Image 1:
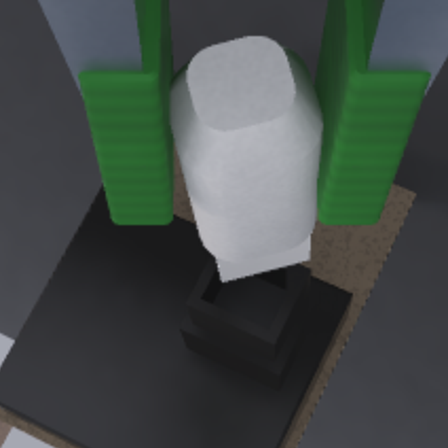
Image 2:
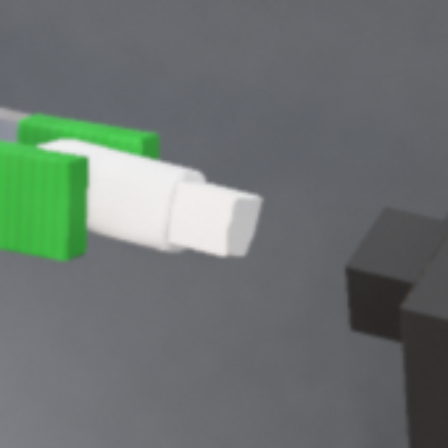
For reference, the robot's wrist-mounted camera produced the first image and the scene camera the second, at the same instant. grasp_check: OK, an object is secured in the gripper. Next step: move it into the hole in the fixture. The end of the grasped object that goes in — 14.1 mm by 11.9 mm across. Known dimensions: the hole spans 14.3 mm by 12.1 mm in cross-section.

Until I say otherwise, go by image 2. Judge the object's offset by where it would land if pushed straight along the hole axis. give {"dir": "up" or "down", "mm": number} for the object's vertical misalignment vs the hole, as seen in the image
{"dir": "up", "mm": 1.9}
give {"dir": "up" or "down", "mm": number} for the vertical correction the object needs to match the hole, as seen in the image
{"dir": "down", "mm": 1.9}
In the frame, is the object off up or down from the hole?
up
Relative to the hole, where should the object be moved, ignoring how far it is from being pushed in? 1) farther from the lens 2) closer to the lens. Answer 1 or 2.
2
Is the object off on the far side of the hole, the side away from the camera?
Yes
